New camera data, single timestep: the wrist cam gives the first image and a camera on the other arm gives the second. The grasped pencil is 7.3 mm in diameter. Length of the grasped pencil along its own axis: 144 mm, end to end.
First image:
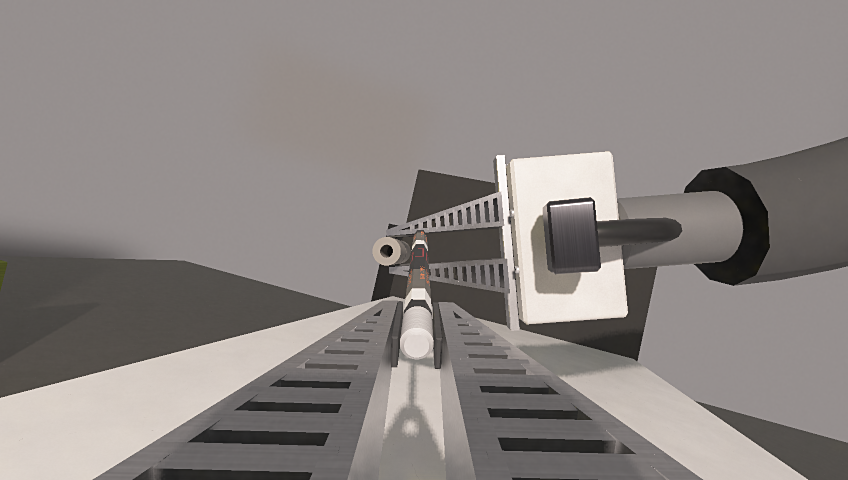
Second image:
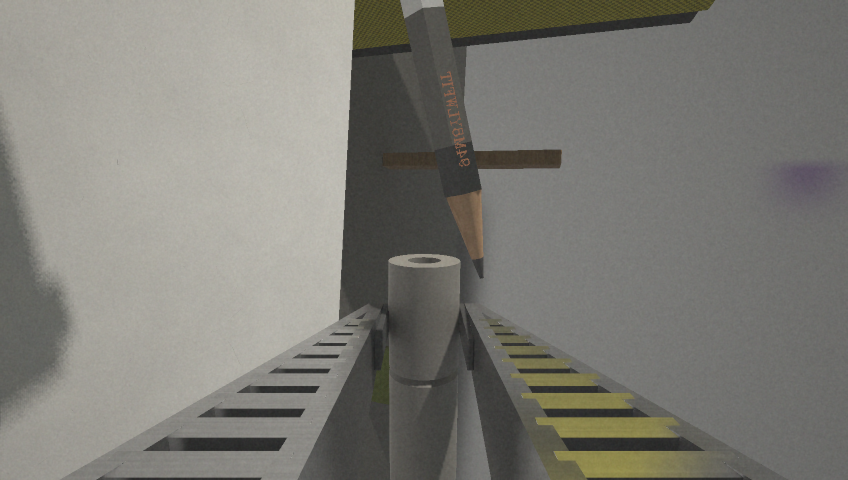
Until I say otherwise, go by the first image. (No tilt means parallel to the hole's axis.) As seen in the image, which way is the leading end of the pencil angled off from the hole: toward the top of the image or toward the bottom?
top
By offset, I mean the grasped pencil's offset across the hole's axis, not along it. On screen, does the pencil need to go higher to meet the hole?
No
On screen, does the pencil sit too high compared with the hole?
Yes
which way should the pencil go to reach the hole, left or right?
left
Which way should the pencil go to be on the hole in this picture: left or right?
left
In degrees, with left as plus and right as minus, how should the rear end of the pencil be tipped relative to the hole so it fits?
+4.2°
